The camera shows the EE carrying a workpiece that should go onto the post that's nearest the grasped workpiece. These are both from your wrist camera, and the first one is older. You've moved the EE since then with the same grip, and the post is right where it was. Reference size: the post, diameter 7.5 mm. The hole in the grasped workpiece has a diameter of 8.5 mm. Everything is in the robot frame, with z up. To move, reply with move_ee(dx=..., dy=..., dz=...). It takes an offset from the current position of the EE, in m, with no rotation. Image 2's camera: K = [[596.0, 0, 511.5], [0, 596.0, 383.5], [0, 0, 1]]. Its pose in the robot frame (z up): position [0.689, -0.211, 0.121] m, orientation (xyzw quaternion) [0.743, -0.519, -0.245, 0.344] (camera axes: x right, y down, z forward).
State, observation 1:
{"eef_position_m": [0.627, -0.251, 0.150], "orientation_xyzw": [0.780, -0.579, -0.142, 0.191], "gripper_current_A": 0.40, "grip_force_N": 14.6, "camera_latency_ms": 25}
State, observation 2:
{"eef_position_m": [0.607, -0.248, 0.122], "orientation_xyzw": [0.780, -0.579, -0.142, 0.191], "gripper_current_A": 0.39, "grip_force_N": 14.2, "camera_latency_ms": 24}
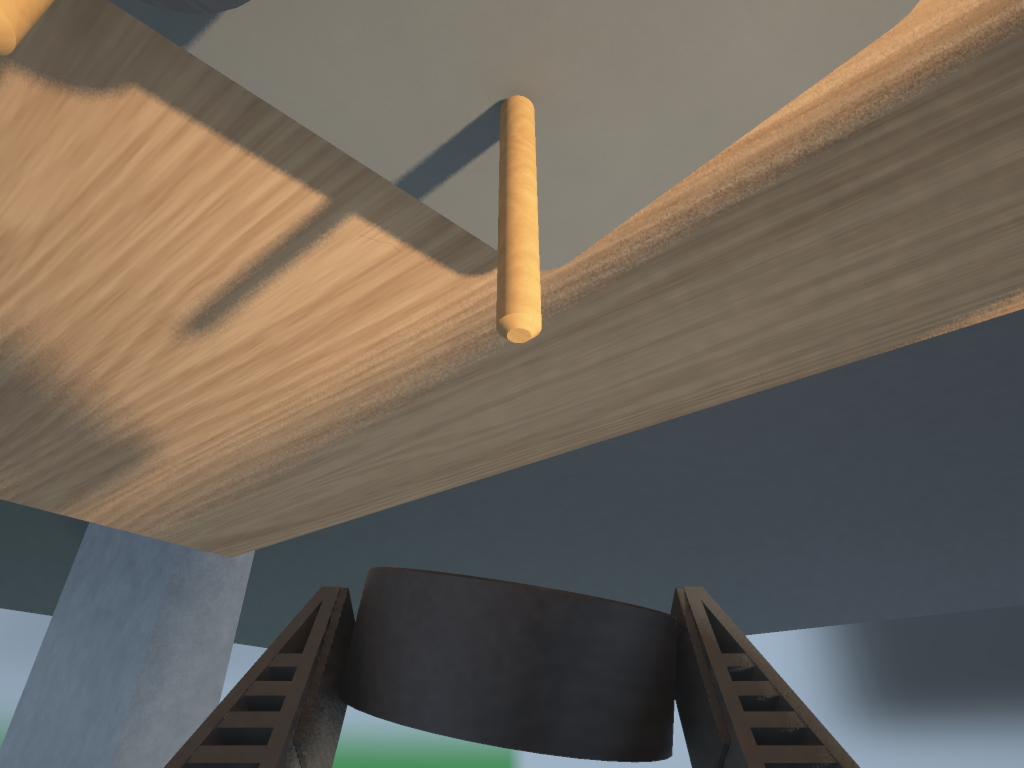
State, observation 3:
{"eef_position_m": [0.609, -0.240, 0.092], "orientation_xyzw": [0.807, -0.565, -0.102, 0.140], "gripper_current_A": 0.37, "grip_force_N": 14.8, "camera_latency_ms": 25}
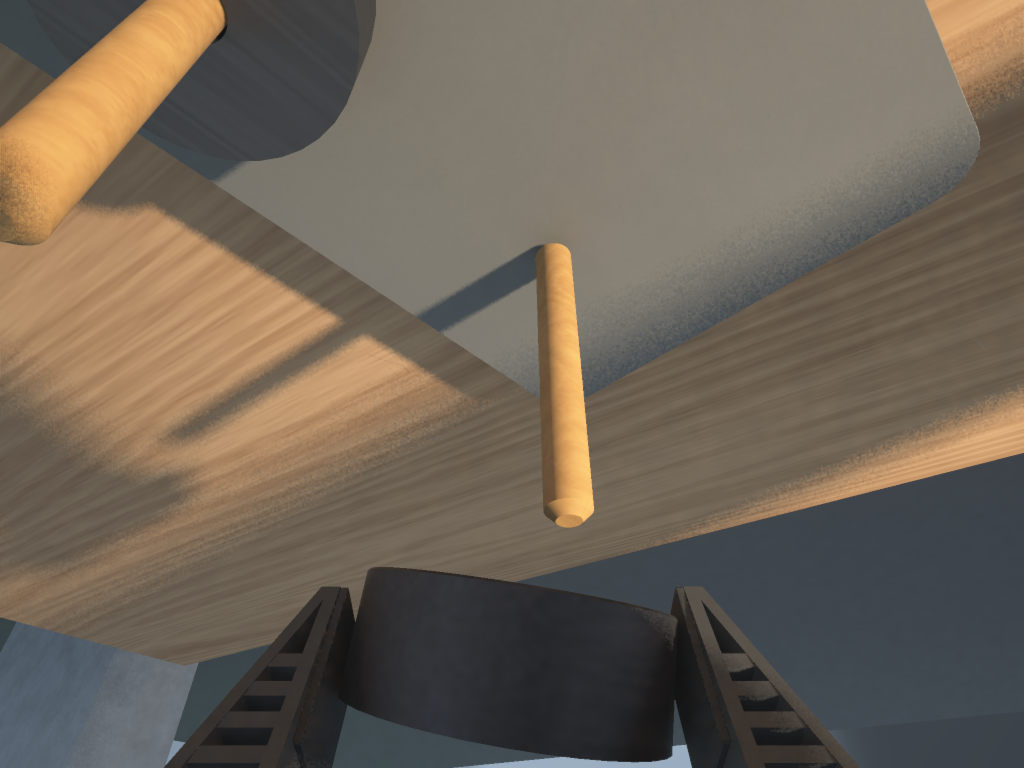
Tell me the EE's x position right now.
0.609 m
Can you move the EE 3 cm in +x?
move_ee(dx=0.030, dy=0.000, dz=0.000)
